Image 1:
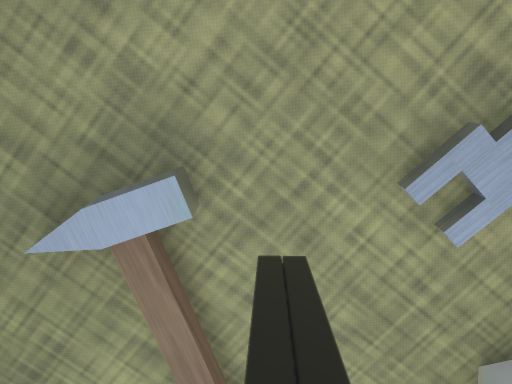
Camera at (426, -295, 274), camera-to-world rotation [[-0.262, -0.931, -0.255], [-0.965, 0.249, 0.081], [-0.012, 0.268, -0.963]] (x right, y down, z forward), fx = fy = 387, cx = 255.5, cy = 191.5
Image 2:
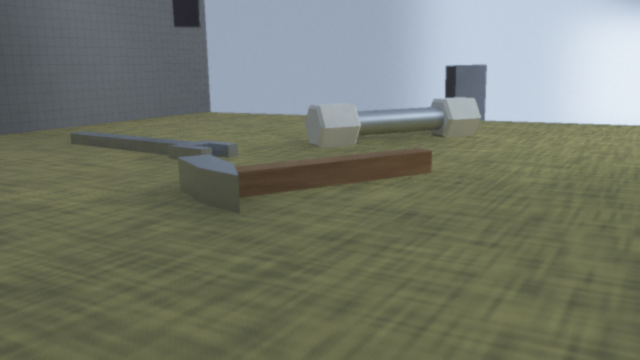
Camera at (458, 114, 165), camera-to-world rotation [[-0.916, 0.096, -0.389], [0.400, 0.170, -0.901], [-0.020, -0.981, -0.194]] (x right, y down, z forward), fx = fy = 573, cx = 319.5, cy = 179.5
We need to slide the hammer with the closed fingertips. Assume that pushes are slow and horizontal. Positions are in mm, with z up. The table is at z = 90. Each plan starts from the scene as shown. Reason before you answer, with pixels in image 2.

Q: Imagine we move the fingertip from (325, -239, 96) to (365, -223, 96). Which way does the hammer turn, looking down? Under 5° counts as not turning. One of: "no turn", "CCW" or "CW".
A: Center of mass: (225, 178)
Path: (293, 171) to (241, 181)
Looking along the push, its line passes 1 mm right of the center of mass.
The fingertip meets that side 74° from head-on, so it slides along it, and the force ends up left of the center of mass.
That turns it clockwise.
Answer: CW

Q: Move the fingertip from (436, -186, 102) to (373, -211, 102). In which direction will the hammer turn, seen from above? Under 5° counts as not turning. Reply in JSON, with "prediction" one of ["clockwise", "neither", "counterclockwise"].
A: Center of mass: (225, 178)
Path: (124, 195) to (234, 176)
Looking along the push, its line passes 8 mm right of the center of mass.
Pushing on the right turns it counterclockwise.
Answer: {"prediction": "counterclockwise"}
